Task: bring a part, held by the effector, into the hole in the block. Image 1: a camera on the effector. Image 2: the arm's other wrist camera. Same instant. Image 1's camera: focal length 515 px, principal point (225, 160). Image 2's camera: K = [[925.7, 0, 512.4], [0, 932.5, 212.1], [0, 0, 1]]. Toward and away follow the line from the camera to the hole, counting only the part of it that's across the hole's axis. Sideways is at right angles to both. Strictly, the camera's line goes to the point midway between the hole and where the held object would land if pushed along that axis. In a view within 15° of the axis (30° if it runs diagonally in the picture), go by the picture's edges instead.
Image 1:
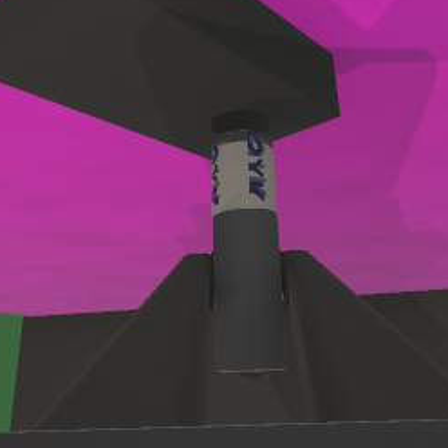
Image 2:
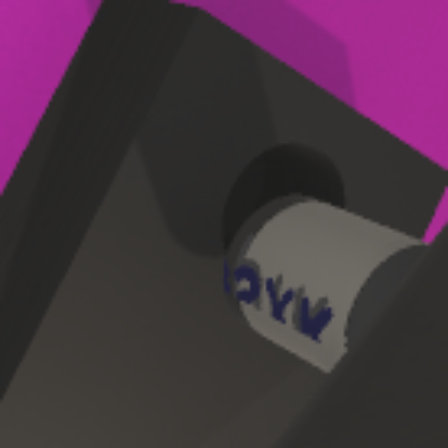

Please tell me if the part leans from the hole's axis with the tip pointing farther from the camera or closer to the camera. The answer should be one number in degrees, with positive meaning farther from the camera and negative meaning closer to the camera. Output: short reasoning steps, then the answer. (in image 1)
If it were straight, the part would be seen about 66° from end-on
It's seen about 66° from end-on
Its tail end leans 66 - 66 = 0°
So: 0
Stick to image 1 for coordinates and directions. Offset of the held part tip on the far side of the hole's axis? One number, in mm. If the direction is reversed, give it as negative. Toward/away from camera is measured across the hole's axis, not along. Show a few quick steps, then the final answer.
Image 1: tip at (241, 141), hole at (241, 124)
Image 2: tip at (283, 262), hole at (287, 215)
Let g be the gap along the axis, d the offset away from image 1's camera, and s the offset to the right in image 1
s ≈ -0.1 mm
In image 1 it looks 4.0 mm out along the axis: 0.9 g + 0.44 d = 4.0
In image 2 it looks 4.5 mm across the axis (down is positive): -0.74 d - 0.67 s = 4.5
Solving: g = 7.4 mm, d = -6.0 mm
So: -6.0
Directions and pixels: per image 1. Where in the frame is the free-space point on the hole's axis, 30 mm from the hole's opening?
(246, 242)
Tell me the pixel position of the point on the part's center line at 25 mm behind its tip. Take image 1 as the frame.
(246, 246)
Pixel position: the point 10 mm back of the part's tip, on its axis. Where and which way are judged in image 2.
(347, 293)
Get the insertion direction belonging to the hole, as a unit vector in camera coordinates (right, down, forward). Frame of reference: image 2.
[-0.75, -0.25, 0.61]
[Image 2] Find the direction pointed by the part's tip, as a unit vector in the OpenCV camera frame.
[-0.75, -0.25, 0.61]
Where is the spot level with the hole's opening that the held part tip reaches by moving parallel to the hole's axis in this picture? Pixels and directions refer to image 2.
(242, 243)
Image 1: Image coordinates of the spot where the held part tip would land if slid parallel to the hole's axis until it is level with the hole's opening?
(240, 113)
